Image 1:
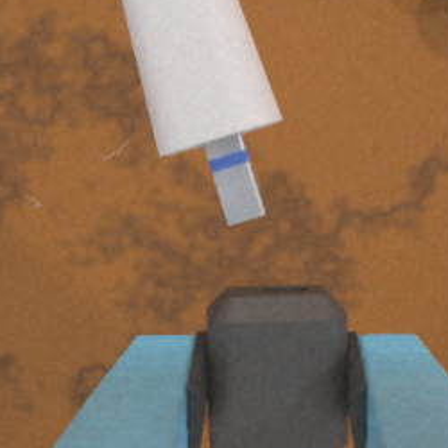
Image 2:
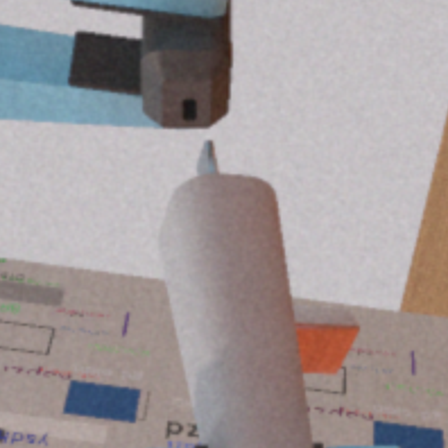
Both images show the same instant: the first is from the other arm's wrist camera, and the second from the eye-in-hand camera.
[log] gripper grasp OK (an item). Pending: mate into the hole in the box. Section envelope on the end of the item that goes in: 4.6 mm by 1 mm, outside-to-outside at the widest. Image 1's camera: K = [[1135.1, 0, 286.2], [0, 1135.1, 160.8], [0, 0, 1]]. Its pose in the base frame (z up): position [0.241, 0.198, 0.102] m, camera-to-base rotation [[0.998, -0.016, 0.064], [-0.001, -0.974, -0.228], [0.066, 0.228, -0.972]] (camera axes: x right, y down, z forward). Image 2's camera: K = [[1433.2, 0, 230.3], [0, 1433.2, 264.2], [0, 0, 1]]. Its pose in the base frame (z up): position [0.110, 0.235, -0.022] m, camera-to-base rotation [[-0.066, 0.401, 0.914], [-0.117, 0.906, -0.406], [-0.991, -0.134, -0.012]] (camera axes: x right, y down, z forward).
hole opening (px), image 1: [285, 289]
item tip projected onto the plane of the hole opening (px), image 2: [204, 91]
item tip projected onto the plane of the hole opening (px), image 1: [248, 287]
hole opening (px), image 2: [189, 110]
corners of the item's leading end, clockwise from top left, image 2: [205, 138], [214, 139], [204, 169], [195, 168]

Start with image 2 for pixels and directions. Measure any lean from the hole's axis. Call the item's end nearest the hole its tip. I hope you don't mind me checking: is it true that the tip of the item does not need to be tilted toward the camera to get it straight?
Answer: No

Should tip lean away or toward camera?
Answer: toward

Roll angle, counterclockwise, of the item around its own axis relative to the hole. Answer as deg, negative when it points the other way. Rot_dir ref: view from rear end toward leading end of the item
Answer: -13.7

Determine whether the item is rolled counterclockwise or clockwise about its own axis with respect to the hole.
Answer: clockwise

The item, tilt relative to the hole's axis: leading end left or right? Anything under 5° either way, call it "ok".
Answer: left

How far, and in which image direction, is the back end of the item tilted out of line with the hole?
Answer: 7.1° to the right
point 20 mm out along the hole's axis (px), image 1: [283, 109]
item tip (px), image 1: [247, 220]

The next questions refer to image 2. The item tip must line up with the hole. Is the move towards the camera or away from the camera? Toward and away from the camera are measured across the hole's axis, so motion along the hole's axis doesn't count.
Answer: away
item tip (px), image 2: [204, 154]
